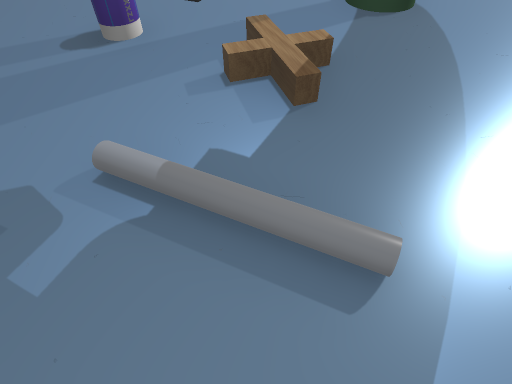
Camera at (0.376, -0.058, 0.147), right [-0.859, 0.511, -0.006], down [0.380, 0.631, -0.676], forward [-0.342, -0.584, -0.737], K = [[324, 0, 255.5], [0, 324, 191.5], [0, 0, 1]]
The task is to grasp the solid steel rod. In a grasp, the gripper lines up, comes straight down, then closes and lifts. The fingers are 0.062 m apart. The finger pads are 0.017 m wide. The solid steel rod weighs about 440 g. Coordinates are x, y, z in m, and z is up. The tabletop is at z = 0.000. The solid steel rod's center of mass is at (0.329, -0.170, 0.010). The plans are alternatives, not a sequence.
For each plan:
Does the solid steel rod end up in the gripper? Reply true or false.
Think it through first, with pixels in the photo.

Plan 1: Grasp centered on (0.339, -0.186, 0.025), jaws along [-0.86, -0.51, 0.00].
Open fingertips: (158, 207) and (226, 138)
Their height above the table: 0.025 m
Way in: clear.
Between the pads: nothing. They close 0.005 m short of it.
Answer: false

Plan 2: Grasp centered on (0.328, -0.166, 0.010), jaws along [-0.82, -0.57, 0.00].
Open fingertips: (205, 245) and (256, 167)
Their height above the table: 0.010 m
Way in: clear.
The fingers overlap it by 0.010 m from their tips.
Width at the pads: 0.019 m
Once gripped, the pads press on it head-on.
Weight: about 440 g
Center of mass: (229, 199), 0.004 m horizontally from the middle of where it's gripped
The pads can hold that.
Answer: true
